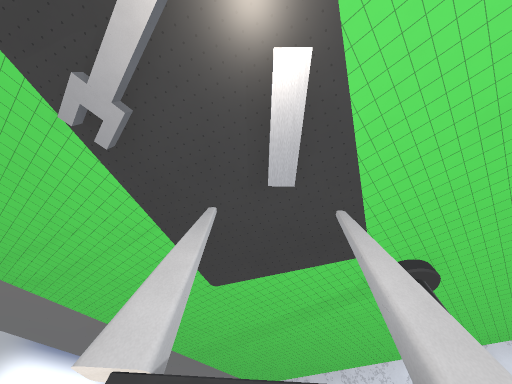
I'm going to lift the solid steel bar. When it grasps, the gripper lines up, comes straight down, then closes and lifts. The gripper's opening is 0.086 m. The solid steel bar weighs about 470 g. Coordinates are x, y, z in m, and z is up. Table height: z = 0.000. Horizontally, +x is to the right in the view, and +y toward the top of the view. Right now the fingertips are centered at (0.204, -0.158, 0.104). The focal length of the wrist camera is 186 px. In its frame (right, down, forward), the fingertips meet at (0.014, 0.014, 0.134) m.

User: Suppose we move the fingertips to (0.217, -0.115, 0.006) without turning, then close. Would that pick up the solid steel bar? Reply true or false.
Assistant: true
